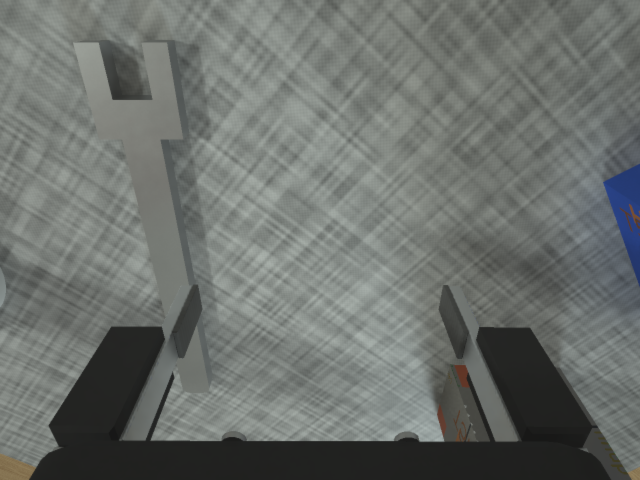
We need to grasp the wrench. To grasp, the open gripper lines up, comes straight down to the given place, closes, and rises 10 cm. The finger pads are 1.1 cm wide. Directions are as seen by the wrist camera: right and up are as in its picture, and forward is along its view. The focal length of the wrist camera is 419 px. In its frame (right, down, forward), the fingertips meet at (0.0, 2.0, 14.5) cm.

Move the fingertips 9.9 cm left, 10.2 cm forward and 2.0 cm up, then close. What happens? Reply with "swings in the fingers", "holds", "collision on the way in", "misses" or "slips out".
holds

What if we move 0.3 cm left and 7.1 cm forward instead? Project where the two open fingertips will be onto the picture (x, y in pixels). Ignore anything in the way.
(233, 278) and (394, 278)

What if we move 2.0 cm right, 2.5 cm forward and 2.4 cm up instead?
(267, 229) and (471, 229)

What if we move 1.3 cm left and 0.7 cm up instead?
(164, 275) and (403, 275)

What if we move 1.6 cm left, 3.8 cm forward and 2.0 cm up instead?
(188, 240) and (378, 240)

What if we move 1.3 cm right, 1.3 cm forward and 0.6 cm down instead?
(246, 308) and (465, 309)

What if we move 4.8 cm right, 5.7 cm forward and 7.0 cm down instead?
(334, 425) and (506, 425)

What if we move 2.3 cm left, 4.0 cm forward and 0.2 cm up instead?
(174, 279) and (363, 280)

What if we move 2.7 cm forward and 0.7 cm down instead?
(219, 304) and (421, 305)
